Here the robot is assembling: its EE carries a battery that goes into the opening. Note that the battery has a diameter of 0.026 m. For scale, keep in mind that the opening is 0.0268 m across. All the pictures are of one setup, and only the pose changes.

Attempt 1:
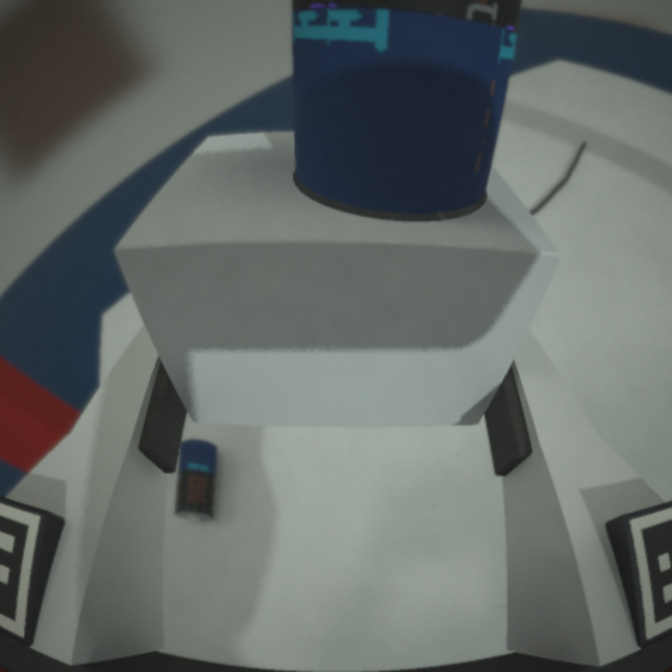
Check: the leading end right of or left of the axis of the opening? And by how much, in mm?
0.0 mm
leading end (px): (391, 171)

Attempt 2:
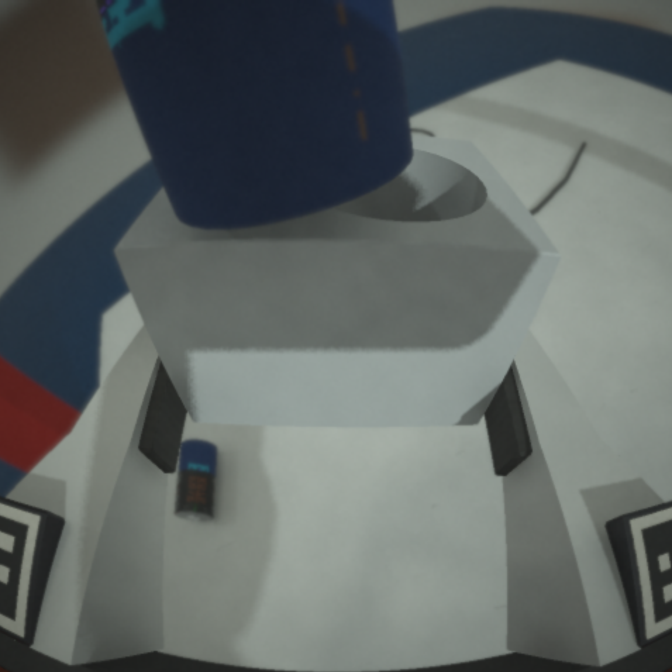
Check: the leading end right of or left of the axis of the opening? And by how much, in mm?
left, 12.0 mm
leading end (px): (291, 170)

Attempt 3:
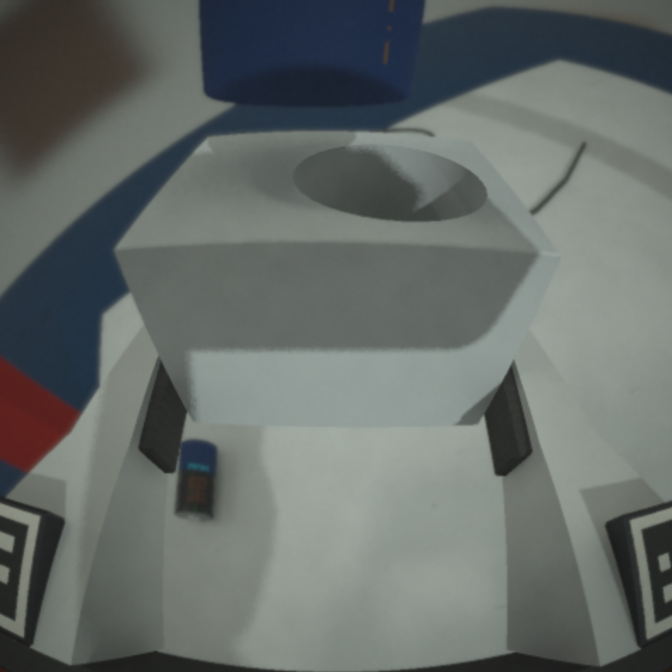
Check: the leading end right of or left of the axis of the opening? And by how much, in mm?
left, 11.3 mm
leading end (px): (308, 85)

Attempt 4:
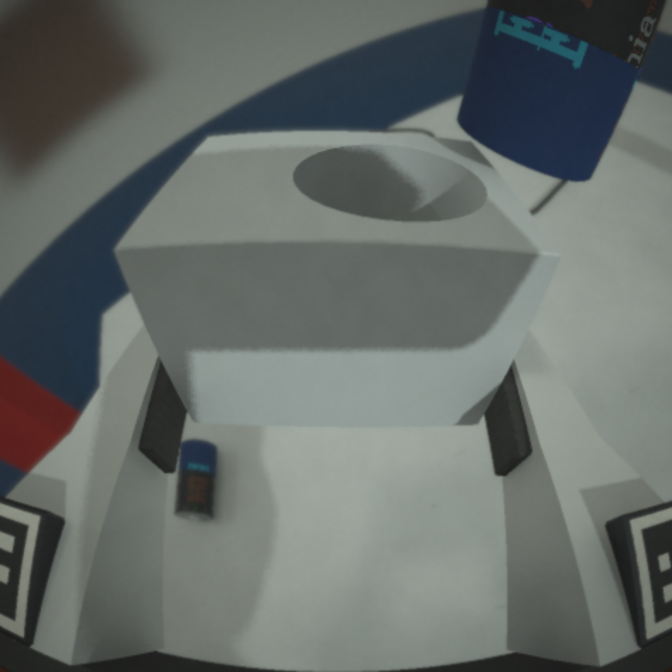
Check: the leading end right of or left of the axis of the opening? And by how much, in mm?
right, 19.5 mm
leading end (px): (525, 143)

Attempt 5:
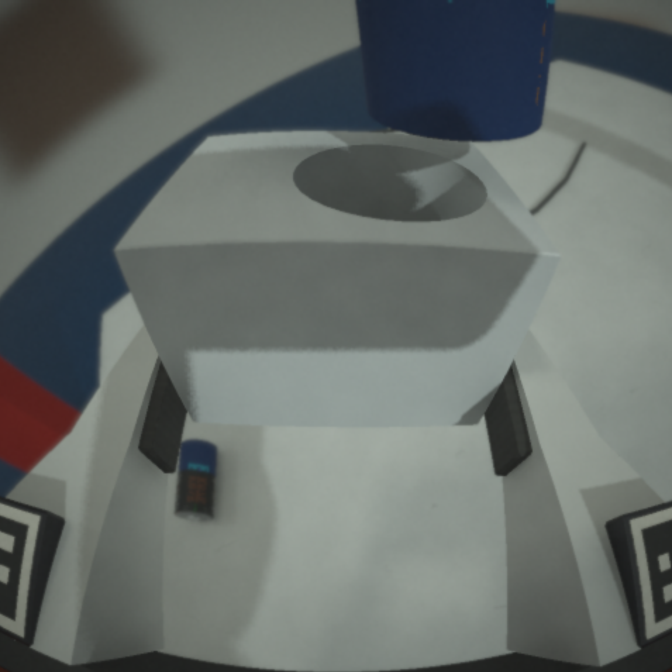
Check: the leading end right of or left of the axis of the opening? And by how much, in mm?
right, 7.8 mm
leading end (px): (454, 109)

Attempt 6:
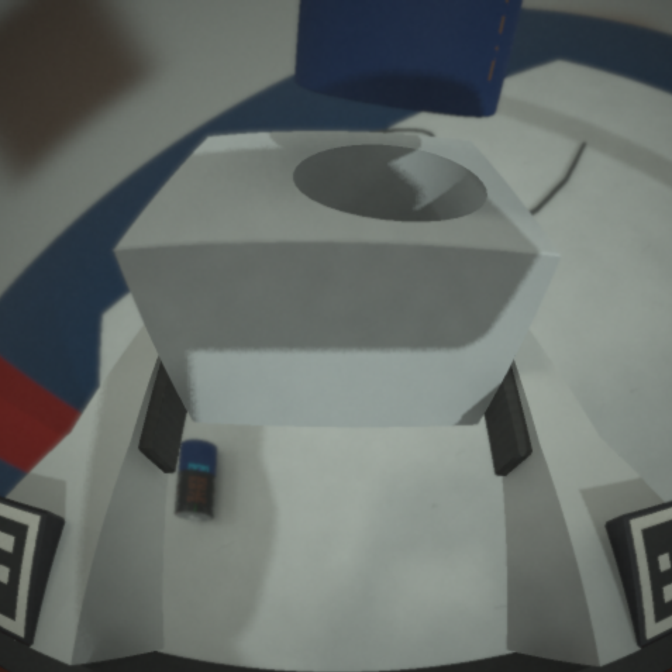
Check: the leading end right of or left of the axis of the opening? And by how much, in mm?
left, 0.4 mm
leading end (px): (395, 90)

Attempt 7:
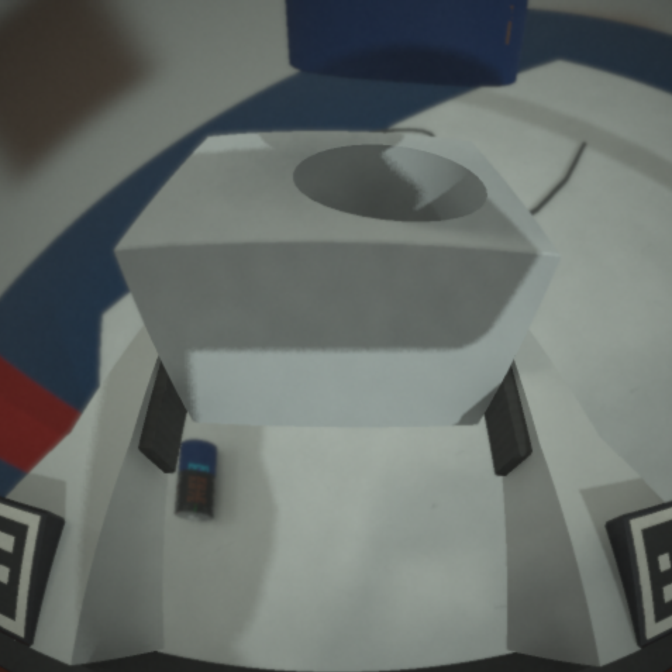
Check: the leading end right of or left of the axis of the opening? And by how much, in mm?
right, 0.2 mm
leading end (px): (403, 63)
